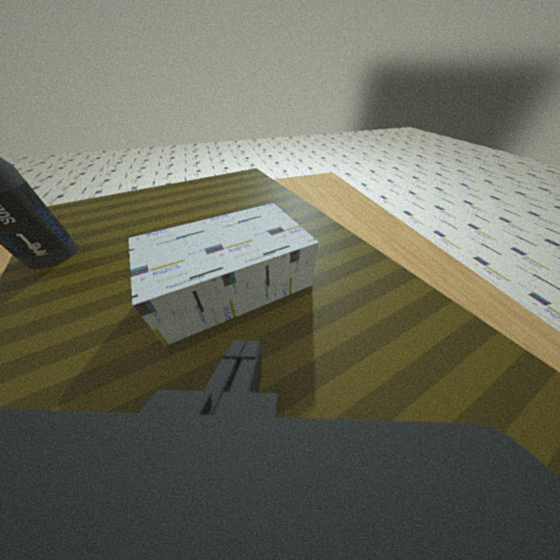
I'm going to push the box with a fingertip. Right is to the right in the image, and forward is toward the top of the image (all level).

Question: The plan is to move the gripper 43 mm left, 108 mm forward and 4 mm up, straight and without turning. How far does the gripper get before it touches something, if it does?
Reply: About 46 mm

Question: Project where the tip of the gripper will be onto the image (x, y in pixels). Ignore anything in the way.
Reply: [213, 246]

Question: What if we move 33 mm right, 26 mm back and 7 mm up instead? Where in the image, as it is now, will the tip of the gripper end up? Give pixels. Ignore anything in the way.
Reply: [307, 407]

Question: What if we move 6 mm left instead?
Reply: [236, 360]

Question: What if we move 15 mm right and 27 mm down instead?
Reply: [272, 378]

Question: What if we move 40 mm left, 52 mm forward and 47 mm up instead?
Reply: [181, 243]

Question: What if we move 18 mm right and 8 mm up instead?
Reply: [276, 353]
